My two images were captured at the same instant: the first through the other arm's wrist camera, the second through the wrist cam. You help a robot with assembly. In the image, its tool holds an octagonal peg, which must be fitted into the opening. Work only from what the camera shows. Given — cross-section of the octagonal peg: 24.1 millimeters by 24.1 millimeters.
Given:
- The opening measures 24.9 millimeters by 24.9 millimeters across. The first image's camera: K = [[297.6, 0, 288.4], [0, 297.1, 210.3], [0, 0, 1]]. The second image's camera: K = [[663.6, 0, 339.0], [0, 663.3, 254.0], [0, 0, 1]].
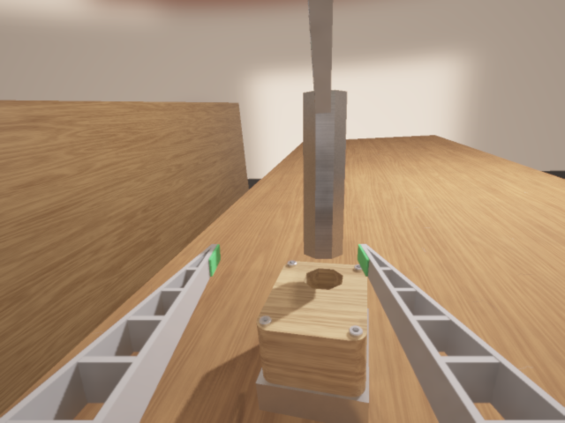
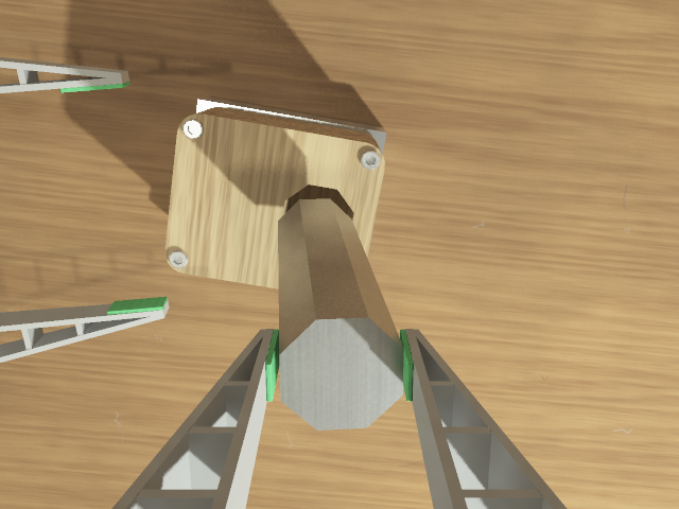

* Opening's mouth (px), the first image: (323, 278)
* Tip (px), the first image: (322, 251)
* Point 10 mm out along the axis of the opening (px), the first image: (323, 264)
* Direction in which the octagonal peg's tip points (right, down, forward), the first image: [0.02, 0.97, 0.24]
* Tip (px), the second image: (315, 234)
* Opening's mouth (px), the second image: (317, 220)
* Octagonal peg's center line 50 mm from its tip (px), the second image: (326, 291)
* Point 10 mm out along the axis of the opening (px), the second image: (316, 227)
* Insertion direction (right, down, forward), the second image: [0.00, -0.28, 0.96]
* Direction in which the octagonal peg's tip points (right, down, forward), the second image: [-0.09, -0.32, 0.94]
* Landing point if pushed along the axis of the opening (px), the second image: (317, 221)
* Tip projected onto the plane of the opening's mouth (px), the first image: (323, 278)

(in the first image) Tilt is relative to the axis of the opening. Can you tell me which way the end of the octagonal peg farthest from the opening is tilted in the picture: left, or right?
Right

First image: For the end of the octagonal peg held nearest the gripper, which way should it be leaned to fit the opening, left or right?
left

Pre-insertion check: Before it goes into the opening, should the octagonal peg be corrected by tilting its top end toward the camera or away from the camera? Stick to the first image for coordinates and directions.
Its top end should be tilted 5° toward the camera.

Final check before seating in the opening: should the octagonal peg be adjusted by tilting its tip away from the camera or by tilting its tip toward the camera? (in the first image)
It should be adjusted by tilting its tip 5° away from the camera.
